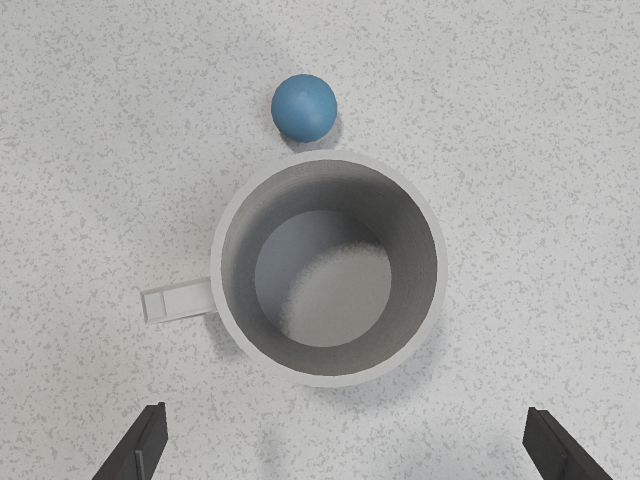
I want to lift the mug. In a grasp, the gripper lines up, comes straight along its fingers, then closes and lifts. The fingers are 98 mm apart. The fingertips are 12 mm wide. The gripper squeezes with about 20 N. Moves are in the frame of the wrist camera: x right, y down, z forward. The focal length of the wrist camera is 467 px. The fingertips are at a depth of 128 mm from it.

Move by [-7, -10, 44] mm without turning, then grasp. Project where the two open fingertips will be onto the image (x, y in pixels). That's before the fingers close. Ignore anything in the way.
[186, 345] and [452, 349]

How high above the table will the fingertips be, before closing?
69 mm

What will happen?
It slips out as the fingers close.

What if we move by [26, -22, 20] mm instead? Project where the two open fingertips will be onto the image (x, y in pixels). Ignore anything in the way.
[270, 325] and [579, 330]

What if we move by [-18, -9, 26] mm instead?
[138, 361] and [436, 365]
